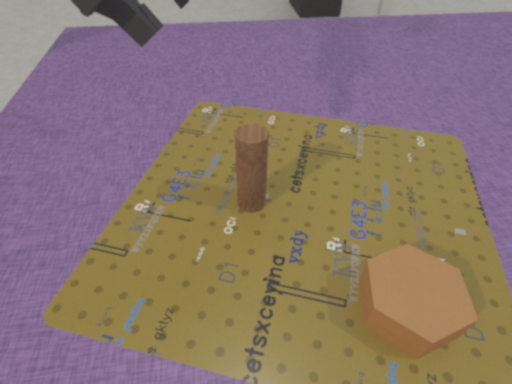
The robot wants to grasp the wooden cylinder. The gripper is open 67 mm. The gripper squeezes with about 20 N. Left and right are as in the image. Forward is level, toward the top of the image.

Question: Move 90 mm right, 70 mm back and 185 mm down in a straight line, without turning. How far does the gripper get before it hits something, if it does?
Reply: About 139 mm
